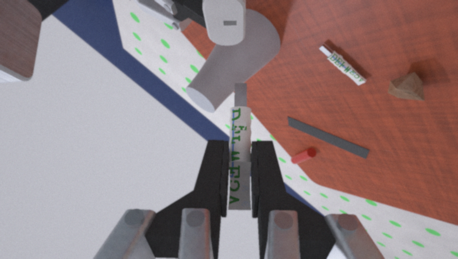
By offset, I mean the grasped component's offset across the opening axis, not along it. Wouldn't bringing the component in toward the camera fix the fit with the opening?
Yes
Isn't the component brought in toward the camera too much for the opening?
No
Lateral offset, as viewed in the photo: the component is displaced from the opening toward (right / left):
Right
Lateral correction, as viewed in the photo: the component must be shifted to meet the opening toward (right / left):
Left
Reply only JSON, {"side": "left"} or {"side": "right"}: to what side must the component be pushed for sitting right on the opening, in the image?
{"side": "left"}
